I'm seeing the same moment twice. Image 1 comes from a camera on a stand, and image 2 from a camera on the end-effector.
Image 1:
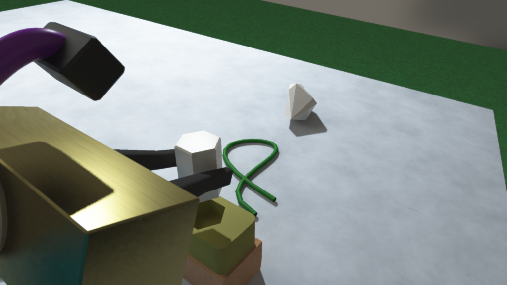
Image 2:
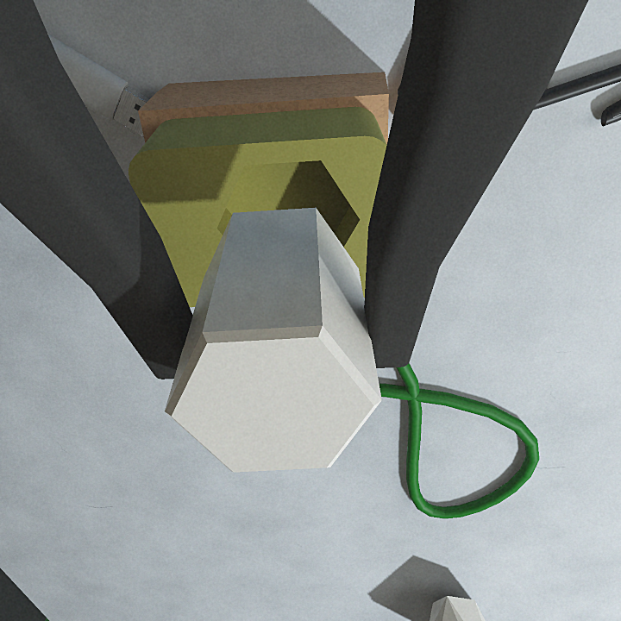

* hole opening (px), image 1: (203, 213)
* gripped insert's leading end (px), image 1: (202, 189)
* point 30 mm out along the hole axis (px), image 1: (201, 185)
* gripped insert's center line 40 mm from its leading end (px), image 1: (198, 148)
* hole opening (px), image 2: (288, 224)
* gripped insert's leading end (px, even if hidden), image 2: (280, 270)
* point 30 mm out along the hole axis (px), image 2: (284, 280)
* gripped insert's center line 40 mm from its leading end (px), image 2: (273, 385)
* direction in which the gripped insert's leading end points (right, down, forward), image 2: [-0.01, -0.56, 0.83]
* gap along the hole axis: 25.9 mm
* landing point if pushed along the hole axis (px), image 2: (284, 223)
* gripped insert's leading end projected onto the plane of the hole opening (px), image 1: (204, 213)
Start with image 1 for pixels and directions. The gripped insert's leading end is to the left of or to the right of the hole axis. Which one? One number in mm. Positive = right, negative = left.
0.5
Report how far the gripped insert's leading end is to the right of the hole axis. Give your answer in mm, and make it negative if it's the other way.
0.5
